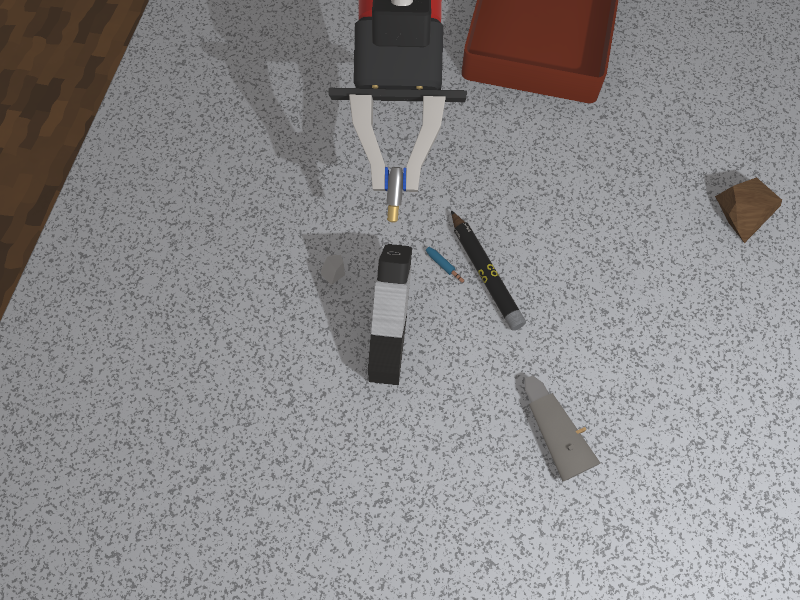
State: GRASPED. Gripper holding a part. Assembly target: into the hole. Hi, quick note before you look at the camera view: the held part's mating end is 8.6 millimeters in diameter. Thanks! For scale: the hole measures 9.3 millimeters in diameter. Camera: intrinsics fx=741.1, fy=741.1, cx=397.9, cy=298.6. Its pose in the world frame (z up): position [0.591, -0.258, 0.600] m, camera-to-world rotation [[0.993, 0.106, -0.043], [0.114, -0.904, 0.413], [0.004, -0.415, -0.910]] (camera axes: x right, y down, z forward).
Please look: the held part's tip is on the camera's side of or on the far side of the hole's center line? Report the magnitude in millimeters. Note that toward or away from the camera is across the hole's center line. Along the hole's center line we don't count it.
Hard to tell from this view: probably between 12.0 mm to the camera's side and 4.0 mm to the far side. I'd look again from closer, or from another side.
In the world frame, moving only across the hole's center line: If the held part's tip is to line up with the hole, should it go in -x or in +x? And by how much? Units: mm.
3.3 mm +x
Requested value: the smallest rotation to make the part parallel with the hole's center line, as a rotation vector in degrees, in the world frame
[0, 0, 0]
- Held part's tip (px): (392, 221)
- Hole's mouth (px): (393, 253)
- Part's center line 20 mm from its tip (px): (394, 196)
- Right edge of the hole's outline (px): (399, 253)
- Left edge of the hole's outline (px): (388, 252)
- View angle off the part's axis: 78.9 degrees
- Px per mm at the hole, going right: 1.2
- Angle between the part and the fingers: 14.4 degrees
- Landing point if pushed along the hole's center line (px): (389, 253)
